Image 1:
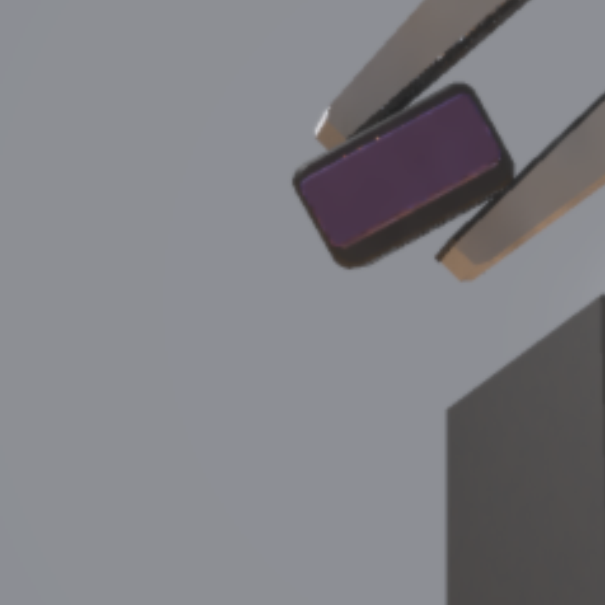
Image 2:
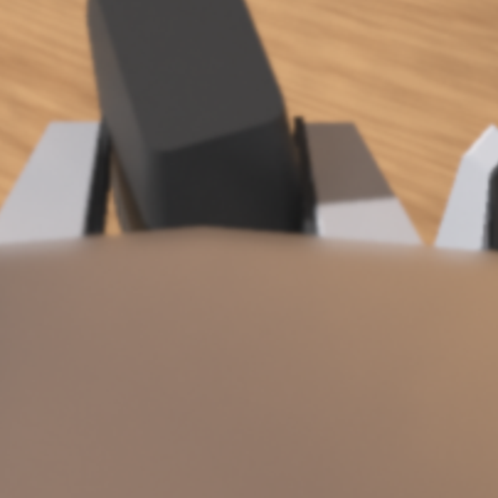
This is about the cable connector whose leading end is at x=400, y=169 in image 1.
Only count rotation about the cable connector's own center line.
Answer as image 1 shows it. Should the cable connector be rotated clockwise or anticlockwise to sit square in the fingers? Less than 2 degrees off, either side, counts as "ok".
Anticlockwise
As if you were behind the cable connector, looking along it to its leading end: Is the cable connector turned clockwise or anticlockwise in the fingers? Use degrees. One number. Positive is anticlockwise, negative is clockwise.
+17
